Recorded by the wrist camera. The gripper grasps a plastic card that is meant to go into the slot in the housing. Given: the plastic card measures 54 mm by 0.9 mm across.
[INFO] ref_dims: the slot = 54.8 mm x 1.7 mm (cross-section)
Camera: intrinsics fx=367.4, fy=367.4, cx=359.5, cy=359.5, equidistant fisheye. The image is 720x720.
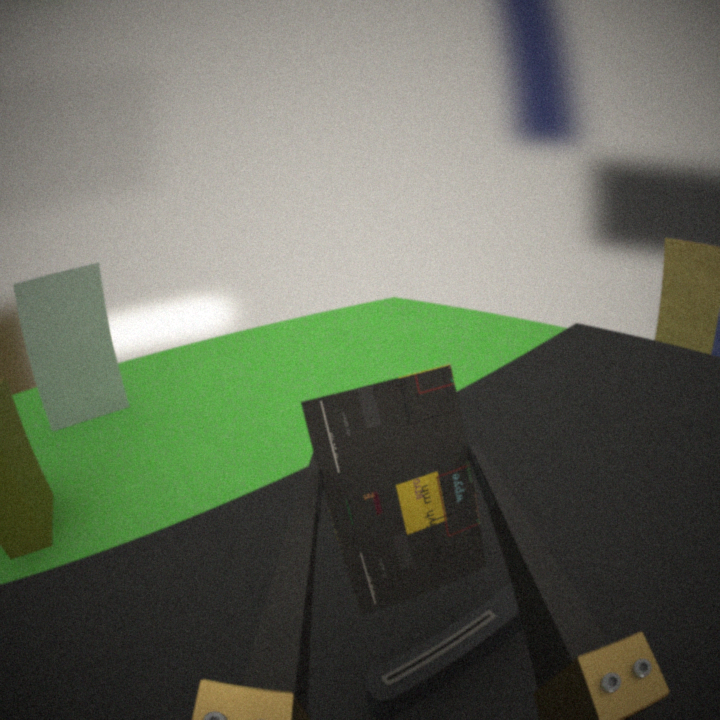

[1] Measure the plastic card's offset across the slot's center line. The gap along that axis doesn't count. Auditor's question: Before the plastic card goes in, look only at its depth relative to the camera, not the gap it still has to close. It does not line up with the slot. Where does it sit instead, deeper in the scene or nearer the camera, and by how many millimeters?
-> Deeper in the scene, 11 mm

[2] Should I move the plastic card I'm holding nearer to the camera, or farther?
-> I should move it nearer.

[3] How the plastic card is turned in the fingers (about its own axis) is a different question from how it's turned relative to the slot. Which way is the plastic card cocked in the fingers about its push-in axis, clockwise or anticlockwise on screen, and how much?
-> anticlockwise, 12°

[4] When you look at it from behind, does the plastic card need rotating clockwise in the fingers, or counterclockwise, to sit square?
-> clockwise

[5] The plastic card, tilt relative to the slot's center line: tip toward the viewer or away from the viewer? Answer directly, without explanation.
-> Toward

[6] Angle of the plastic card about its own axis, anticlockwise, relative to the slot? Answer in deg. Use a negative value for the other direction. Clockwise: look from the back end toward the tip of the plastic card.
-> -14

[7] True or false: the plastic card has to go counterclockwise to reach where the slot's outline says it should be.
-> True.

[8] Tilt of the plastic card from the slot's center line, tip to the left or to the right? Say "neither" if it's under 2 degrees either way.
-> Right

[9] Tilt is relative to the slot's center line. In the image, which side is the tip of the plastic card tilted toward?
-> Right

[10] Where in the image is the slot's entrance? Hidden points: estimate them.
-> (442, 647)

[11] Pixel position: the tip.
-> (426, 592)

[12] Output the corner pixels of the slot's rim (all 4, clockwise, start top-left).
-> (387, 677), (487, 614), (490, 616), (390, 680)

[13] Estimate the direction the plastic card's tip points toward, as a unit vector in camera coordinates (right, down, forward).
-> [0.23, 0.97, 0.00]

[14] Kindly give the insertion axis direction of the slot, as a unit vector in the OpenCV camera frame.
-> [0.05, 0.94, 0.34]

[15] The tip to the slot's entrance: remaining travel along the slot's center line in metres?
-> 0.026 m

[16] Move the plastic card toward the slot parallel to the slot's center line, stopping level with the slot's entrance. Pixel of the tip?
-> (422, 623)

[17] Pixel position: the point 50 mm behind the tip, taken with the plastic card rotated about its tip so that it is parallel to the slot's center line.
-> (436, 503)
